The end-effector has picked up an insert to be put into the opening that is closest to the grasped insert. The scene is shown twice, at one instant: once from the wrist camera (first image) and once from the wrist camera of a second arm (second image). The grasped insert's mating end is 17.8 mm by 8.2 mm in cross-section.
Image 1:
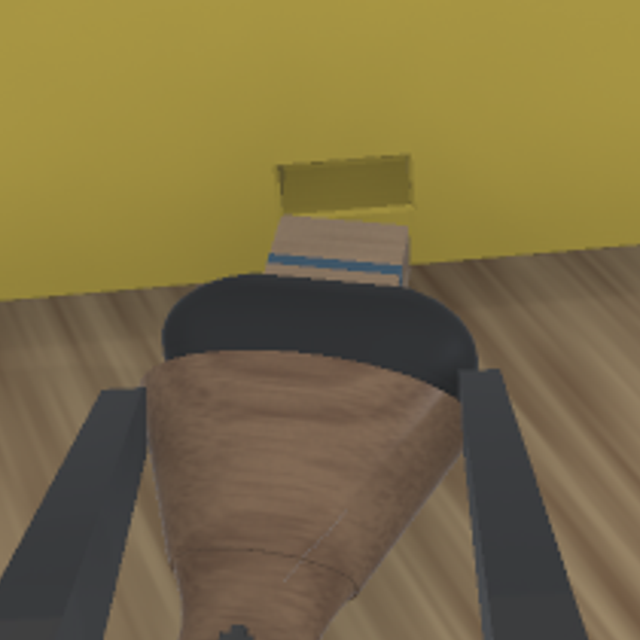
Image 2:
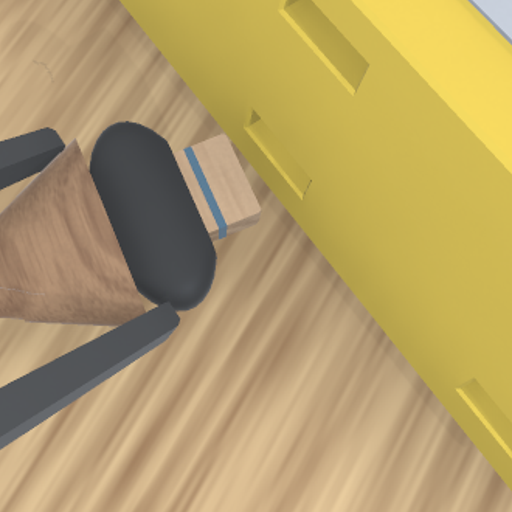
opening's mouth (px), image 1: (345, 188)
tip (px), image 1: (347, 240)
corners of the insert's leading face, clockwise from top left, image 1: (285, 214), (406, 225), (408, 265), (289, 254)
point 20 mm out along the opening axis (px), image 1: (349, 282)
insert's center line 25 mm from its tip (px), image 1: (310, 387)
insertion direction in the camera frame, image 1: [-0.06, -0.48, 0.88]
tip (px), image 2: (242, 177)
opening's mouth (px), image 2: (276, 152)
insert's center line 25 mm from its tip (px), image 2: (127, 224)
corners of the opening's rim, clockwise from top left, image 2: (251, 108), (309, 179), (300, 196), (245, 128)
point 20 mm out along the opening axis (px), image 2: (194, 204)
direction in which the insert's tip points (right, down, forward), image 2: [0.93, -0.37, 0.01]
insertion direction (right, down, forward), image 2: [0.84, -0.51, 0.20]
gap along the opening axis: 7.6 mm
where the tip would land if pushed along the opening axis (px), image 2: (273, 158)
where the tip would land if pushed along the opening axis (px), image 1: (345, 206)
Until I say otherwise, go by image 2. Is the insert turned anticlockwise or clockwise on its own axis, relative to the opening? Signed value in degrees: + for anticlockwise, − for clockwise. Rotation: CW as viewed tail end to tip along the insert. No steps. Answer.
-1.8
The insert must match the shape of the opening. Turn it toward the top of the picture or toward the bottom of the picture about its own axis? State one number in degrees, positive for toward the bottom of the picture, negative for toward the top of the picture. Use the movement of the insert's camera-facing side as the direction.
-1.8
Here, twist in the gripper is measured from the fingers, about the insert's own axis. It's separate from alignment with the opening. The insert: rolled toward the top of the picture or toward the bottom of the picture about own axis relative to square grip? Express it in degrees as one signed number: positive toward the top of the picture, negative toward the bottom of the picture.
0.1
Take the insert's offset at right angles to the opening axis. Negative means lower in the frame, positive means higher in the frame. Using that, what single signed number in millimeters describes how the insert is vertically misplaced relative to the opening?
-0.7 mm
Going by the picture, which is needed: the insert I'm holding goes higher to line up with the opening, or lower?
higher
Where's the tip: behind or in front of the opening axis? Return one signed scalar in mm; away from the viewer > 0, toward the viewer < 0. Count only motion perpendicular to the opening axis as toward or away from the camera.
3.1
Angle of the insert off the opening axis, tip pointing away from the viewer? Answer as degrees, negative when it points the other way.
-10.4
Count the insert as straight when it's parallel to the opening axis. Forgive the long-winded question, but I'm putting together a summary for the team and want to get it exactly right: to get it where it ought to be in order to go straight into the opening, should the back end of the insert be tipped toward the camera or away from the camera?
Toward
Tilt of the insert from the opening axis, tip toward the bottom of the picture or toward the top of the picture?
down
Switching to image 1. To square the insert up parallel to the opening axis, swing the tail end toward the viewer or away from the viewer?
toward
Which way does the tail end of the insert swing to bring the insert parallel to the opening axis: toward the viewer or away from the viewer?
toward
